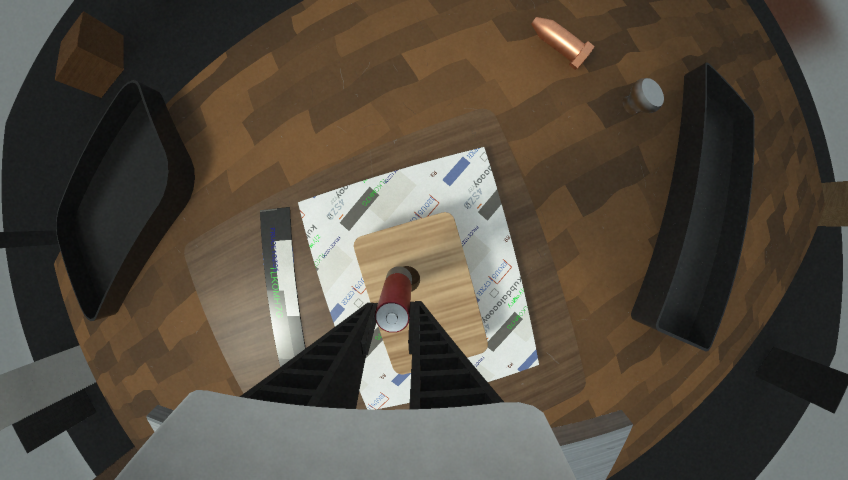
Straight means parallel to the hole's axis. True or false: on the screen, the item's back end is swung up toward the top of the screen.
False
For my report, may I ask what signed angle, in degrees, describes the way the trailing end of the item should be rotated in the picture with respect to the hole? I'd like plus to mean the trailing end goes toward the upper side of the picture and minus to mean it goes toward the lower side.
+9°
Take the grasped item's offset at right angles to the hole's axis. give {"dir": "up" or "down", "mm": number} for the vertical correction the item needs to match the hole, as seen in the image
{"dir": "down", "mm": 1.0}
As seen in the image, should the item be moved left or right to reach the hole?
Right
